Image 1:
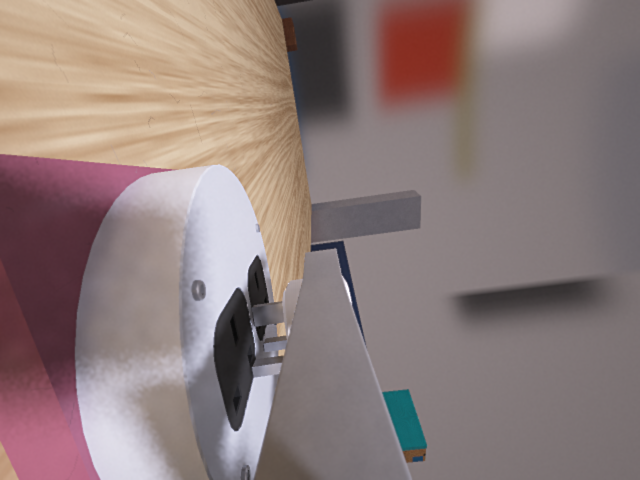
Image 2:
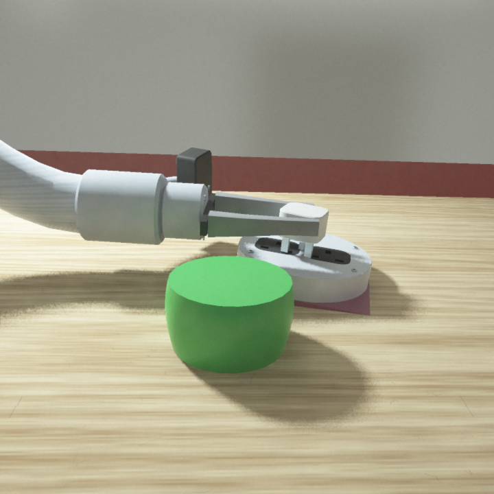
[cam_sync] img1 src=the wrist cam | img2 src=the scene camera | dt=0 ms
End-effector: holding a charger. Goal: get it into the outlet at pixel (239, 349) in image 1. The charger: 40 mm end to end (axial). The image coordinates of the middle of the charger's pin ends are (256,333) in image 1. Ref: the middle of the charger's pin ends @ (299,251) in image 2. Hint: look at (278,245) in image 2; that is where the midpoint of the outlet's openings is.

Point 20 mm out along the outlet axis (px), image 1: (297,340)
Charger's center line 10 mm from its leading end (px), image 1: (279,330)
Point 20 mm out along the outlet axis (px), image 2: (280,225)

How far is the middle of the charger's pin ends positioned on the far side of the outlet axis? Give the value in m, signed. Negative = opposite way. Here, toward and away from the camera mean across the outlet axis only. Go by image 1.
0.0211

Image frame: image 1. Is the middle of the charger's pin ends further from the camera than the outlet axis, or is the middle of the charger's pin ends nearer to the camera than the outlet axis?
Further

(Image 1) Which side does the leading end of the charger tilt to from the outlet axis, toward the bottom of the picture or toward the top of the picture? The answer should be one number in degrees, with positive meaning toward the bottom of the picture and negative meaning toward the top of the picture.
-0.7
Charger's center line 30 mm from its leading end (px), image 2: (303,219)

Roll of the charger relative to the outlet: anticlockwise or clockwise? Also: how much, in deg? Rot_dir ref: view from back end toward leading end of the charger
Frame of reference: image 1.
Clockwise, 11.2°
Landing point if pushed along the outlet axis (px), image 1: (253,334)
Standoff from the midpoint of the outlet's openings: 0.0011 m

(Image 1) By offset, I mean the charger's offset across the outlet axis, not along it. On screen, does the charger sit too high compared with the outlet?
Yes

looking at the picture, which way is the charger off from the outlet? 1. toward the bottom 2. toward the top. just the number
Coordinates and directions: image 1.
2
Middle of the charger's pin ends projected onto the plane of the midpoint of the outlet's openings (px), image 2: (299,252)

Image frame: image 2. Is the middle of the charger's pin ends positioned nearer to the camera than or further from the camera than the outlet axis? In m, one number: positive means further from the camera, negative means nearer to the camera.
-0.0080
